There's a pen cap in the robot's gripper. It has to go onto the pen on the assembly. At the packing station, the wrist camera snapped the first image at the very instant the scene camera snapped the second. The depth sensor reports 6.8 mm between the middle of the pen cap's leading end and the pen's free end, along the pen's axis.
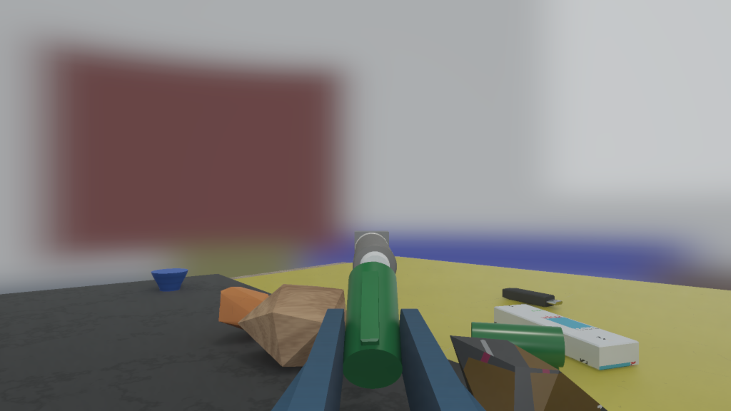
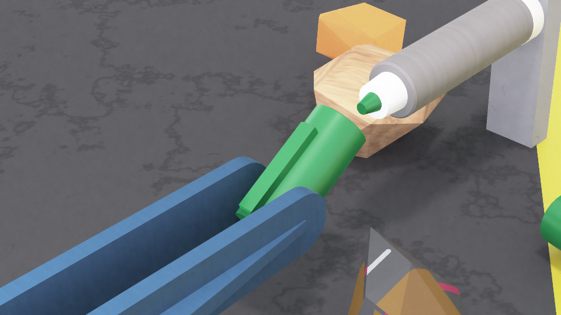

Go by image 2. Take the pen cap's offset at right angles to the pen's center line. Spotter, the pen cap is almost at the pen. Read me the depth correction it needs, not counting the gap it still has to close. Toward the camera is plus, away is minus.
+2 mm
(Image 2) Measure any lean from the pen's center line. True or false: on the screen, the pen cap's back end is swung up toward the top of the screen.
False
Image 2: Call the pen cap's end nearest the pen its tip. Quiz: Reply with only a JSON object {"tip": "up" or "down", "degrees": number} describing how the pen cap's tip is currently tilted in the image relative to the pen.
{"tip": "up", "degrees": 22}
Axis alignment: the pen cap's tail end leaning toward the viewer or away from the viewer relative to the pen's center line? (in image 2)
Away
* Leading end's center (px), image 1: (372, 279)
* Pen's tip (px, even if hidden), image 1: (375, 271)
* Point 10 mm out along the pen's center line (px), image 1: (376, 276)
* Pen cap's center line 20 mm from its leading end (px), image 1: (372, 323)
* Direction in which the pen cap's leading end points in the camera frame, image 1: [0.02, -0.52, 0.85]
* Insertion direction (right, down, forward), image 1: [0.00, 0.00, 1.00]
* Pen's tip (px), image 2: (361, 108)
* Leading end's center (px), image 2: (341, 123)
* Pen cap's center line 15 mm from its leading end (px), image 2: (309, 166)
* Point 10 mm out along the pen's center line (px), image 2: (337, 123)
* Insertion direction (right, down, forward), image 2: [0.70, -0.42, 0.58]
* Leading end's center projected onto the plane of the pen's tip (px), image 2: (357, 113)
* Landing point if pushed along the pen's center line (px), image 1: (372, 276)
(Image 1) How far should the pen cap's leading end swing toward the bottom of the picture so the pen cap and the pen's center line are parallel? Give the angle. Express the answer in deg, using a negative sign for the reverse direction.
31
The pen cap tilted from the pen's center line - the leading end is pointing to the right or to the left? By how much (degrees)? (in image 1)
Right, 1°
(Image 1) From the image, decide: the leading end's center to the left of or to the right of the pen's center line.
Left
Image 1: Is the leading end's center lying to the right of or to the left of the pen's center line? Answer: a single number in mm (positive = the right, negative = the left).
-1
